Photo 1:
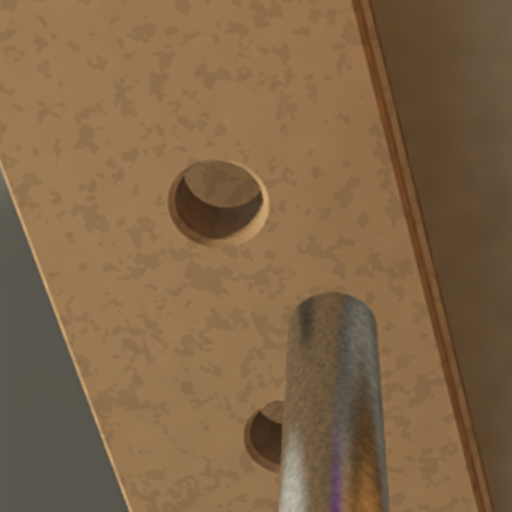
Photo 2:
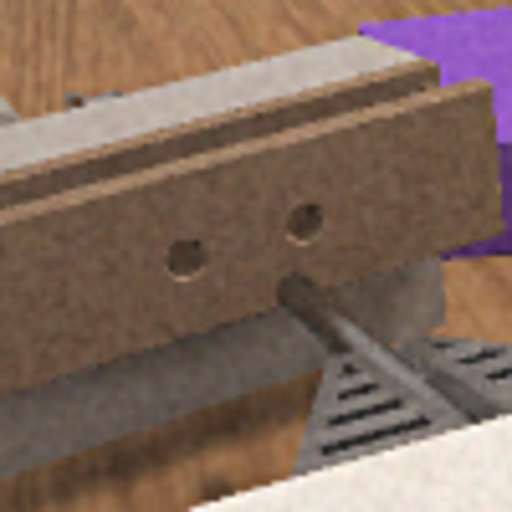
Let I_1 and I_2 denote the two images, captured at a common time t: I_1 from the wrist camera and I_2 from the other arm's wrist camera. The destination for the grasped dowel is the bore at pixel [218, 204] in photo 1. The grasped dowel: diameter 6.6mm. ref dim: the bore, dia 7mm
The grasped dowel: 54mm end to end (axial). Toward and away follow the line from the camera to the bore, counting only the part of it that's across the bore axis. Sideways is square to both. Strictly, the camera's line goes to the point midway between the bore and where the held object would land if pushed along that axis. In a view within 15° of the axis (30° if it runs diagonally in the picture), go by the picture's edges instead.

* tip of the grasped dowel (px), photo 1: (332, 329)
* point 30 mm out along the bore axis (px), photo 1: (159, 503)
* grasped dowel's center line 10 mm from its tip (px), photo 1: (333, 432)
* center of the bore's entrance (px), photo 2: (305, 223)
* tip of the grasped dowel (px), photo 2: (293, 290)
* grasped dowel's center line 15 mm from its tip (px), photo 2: (334, 326)
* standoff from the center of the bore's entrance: 0.0079 m
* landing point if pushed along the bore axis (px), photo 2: (271, 273)
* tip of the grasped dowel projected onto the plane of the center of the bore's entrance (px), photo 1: (332, 267)
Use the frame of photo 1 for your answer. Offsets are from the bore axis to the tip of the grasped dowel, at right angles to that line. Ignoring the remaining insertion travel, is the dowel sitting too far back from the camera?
Yes.
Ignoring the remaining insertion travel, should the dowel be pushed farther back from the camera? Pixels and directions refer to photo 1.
No.
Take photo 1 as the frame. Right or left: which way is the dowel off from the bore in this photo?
It's off to the right.
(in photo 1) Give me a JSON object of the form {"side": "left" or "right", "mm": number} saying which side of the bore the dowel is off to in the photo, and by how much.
{"side": "right", "mm": 9.5}
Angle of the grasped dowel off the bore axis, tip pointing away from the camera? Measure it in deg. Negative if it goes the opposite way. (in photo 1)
-2.3
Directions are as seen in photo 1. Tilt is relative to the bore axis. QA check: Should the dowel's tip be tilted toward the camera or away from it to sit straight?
The tip should be tilted 2.3° away from the camera.
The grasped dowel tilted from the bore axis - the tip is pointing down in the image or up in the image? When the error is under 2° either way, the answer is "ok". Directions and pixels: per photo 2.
ok
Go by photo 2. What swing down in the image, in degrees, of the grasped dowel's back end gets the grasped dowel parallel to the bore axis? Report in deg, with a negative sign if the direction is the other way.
-1.6
